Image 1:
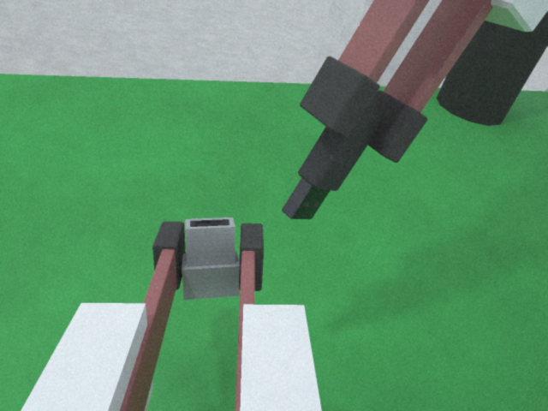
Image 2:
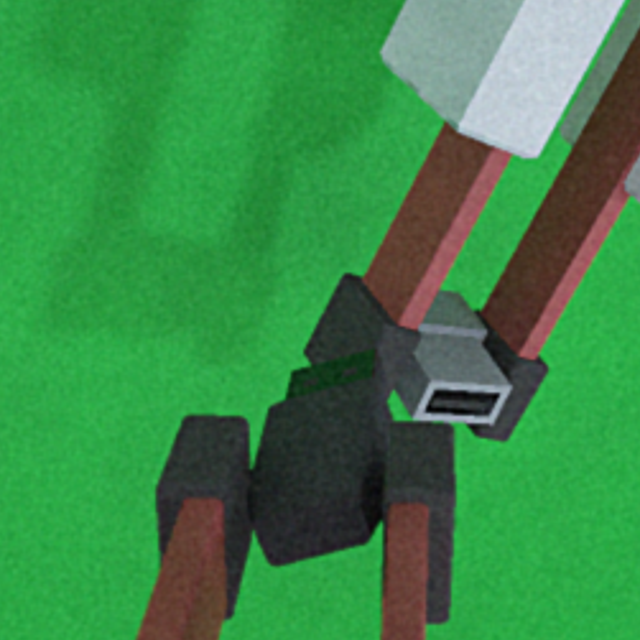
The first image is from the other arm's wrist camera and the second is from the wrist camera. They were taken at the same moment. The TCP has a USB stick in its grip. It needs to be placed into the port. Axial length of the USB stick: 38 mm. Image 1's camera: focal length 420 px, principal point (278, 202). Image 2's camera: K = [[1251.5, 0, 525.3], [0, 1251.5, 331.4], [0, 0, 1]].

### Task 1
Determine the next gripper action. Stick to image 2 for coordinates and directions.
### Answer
Swing the USB stick's tail end 15 deg right and 23 deg away from the camera, pivoting on its tip. Twist it 38 deg clockwise, as seen from its tail end. Move the USB stick 12.6 mm right and 23.5 mm away from the camera. Then push it straight in.

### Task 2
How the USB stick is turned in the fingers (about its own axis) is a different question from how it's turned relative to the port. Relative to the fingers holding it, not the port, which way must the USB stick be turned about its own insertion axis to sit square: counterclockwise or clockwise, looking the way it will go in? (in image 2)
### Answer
Clockwise

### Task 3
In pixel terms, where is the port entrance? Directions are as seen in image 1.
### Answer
(209, 222)

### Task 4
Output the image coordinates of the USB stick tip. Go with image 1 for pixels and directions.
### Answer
(296, 215)

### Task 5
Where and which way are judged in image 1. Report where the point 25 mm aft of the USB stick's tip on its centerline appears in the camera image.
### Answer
(341, 145)

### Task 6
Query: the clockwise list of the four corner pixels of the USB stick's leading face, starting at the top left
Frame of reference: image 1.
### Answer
(280, 210), (301, 211), (311, 219), (290, 219)

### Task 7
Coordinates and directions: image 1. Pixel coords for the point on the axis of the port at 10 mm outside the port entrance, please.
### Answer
(209, 192)

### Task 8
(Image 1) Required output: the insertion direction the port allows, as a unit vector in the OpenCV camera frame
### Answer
[-0.04, 0.93, 0.36]

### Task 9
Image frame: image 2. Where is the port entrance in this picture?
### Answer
(462, 403)

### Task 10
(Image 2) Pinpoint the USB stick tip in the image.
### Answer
(339, 372)

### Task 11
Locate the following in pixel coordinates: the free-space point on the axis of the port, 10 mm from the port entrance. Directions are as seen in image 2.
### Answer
(491, 445)

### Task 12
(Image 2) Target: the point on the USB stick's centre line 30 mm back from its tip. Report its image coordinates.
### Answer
(318, 492)

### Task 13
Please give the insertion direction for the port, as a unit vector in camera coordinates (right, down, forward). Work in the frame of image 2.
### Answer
[-0.45, -0.58, 0.68]

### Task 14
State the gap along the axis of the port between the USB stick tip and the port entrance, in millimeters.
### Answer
4.5 mm

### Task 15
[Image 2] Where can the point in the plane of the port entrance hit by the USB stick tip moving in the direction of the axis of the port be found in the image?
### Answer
(327, 352)

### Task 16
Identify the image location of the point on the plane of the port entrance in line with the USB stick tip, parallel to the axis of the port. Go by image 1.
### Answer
(295, 228)

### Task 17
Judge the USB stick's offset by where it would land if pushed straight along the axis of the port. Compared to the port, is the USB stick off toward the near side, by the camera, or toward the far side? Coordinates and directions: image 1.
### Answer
Toward the near side, 3.2 mm.

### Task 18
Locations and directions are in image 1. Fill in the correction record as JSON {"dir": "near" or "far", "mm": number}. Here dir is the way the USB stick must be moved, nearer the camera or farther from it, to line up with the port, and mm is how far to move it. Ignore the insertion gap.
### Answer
{"dir": "far", "mm": 3.2}
